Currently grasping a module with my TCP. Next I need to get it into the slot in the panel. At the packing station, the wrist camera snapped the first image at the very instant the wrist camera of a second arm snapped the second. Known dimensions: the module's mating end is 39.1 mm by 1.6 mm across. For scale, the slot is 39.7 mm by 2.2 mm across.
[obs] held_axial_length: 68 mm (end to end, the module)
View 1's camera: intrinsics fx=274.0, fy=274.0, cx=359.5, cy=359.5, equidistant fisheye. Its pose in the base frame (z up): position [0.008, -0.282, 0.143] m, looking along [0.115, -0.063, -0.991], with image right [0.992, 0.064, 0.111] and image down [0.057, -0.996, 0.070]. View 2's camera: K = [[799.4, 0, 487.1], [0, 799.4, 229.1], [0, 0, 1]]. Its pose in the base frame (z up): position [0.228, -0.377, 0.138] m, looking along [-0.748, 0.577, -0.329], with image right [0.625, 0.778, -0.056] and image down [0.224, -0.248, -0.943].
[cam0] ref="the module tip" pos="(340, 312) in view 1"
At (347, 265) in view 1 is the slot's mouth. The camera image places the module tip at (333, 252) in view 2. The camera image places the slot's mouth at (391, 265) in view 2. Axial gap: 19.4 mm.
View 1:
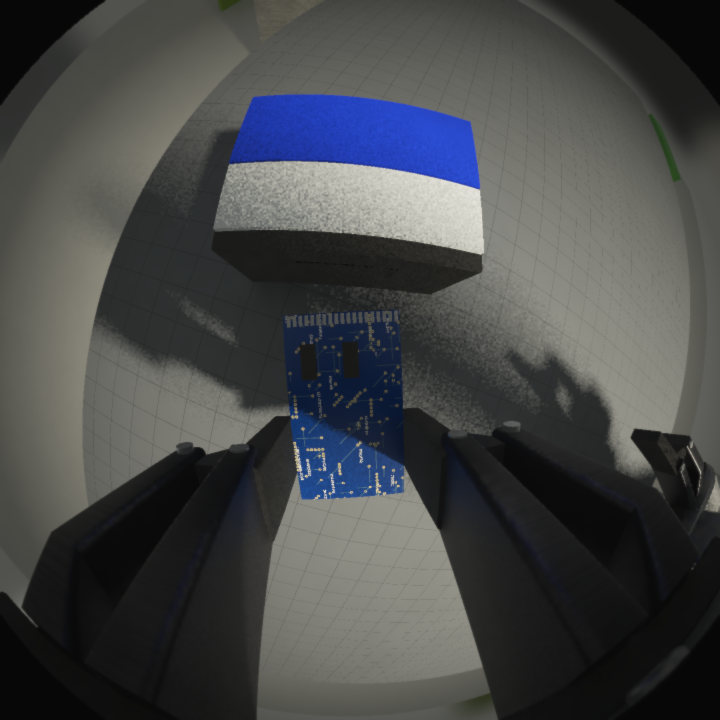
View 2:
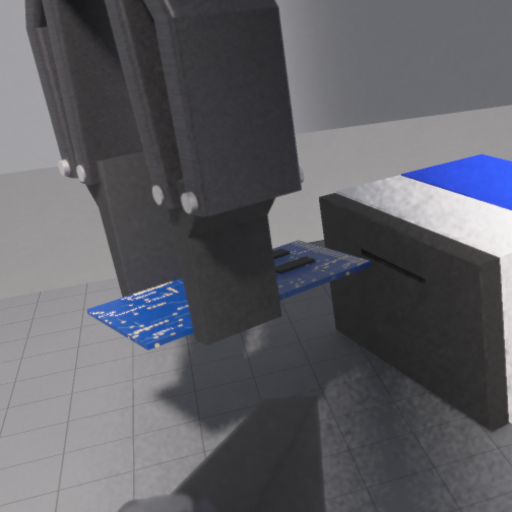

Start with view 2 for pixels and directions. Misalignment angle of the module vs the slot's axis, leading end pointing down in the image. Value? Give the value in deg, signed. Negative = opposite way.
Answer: -3
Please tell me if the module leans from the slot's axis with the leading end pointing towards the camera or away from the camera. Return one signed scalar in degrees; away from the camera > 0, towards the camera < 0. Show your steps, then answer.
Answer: If it were straight, the module would be seen about 66° from end-on
It's seen about 59° from end-on
Its back end leans 66 - 59 = 7° towards the camera, so its leading end points away from the camera
So: 7
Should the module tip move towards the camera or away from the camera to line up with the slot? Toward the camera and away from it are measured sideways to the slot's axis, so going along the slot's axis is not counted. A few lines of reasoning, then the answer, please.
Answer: View 2: leading end at (333, 252), slot at (391, 265)
View 1: leading end at (340, 312), slot at (347, 265)
Let g be the gap along the axis, d the offset away from view 2's camera, and s the offset downward in view 2
s ≈ -9.8 mm
In view 2 it looks 15.9 mm out along the axis: 0.88 g + 0.47 d + 0.01 s = 15.9
In view 1 it looks -1.2 mm across the axis (right is positive): -0.94 d + 0.35 s = -1.2
Solving: g = 19.4 mm, d = -2.4 mm
So: away
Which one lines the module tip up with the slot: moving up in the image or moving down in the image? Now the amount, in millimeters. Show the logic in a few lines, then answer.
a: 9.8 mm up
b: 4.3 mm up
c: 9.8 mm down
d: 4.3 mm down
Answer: Leading end at (333, 252), slot at (391, 265)
Gap along the axis ≈ 19.4 mm
Pushed straight in, it lands at (386, 236)
Its miss has a component of 29.6 px up in the image
Scale that way ≈ 3.03 px/mm
Offset = 29.6 / 3.03 = 9.8 mm
So: c
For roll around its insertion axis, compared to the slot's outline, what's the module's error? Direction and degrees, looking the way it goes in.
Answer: Counterclockwise 3°
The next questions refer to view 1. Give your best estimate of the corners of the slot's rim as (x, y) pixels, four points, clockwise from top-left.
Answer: (295, 261), (399, 269), (398, 270), (295, 262)
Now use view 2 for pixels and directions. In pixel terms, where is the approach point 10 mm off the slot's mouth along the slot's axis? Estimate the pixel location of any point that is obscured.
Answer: (365, 274)
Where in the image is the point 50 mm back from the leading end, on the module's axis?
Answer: (182, 305)
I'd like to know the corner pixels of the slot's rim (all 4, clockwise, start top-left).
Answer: (360, 248), (425, 279), (425, 285), (361, 254)
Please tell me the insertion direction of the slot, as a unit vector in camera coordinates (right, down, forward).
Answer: [0.78, -0.25, 0.58]
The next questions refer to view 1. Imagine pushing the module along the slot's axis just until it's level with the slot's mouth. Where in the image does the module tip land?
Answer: (344, 256)
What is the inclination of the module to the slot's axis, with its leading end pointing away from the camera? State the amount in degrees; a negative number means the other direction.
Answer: 0
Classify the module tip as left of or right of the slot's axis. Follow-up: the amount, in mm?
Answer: left, 1.2 mm
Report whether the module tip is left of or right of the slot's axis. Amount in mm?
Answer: left, 1.2 mm
